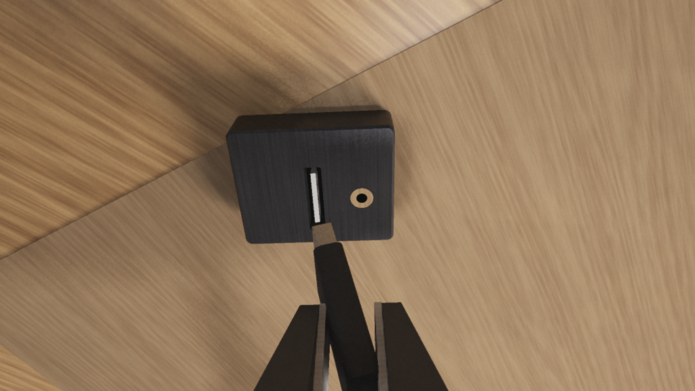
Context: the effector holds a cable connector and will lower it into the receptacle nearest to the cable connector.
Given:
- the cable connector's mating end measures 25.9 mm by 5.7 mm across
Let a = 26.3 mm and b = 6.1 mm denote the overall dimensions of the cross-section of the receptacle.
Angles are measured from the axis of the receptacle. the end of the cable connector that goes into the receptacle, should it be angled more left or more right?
right
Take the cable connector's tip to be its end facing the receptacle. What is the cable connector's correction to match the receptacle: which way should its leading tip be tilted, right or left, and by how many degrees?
Right, 17.6 degrees
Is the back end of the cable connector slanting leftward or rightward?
It slants rightward.
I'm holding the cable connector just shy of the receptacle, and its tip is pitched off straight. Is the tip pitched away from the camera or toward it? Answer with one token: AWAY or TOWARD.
TOWARD
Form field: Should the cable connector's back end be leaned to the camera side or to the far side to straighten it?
The back end should be leaned 18.4° to the camera side.
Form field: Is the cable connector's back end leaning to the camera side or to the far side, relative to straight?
The back end leans 18.4° to the far side.
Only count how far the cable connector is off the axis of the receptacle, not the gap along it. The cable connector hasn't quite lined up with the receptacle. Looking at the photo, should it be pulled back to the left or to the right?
It should be pulled back to the left.
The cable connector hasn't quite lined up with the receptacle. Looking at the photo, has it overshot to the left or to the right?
It has overshot to the right.
